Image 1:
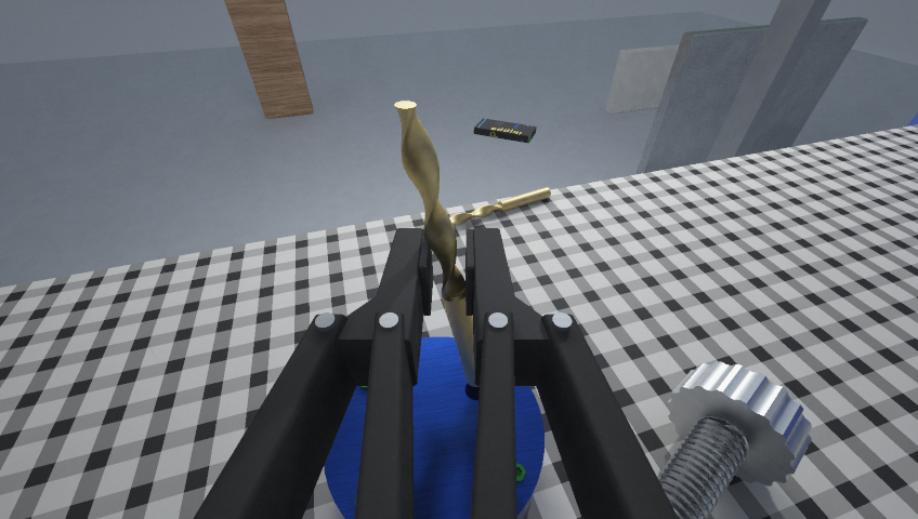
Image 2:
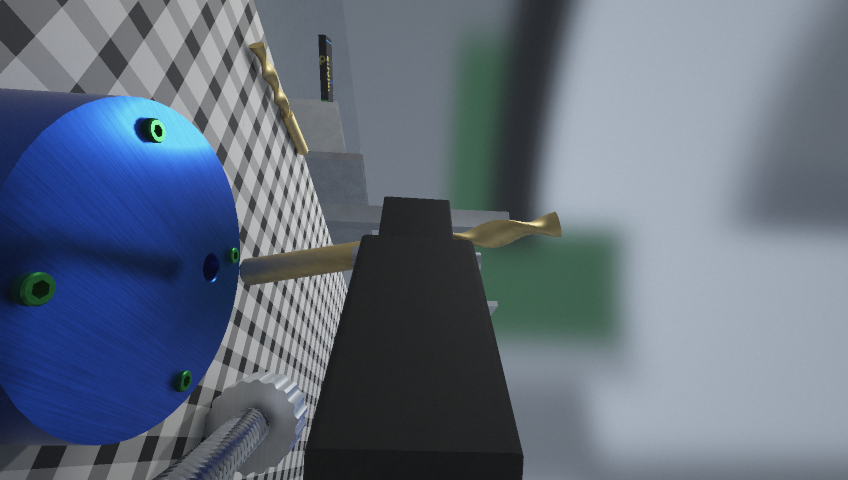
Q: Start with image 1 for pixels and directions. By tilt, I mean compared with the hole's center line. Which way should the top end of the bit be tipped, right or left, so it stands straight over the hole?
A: It should be tipped right.
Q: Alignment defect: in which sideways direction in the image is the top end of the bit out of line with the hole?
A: Left
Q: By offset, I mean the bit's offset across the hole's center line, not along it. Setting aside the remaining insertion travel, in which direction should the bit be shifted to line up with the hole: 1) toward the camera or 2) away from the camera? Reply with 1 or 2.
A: 2
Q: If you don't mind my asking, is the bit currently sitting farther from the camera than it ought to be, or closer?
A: closer
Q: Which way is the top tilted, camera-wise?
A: Away from the camera.
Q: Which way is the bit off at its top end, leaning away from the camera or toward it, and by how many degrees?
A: Away from the camera, 5°
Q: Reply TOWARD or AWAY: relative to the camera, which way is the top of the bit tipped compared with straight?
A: AWAY
